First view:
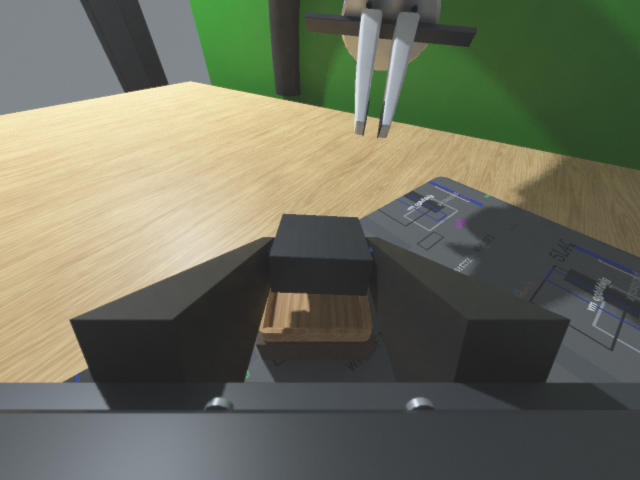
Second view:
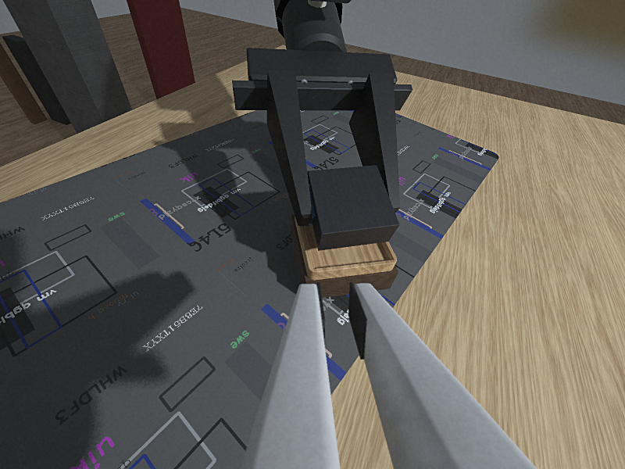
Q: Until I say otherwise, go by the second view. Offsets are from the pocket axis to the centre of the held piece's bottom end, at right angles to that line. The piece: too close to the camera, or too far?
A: Too close

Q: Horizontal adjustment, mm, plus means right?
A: 1.5 mm

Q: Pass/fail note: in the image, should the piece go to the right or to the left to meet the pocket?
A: To the right

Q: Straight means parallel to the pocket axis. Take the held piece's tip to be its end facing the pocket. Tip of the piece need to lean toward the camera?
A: Yes

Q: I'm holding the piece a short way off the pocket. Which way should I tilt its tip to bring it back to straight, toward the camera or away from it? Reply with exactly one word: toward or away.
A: toward

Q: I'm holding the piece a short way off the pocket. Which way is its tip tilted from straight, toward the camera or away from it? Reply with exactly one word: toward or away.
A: away

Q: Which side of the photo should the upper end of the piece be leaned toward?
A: The left.
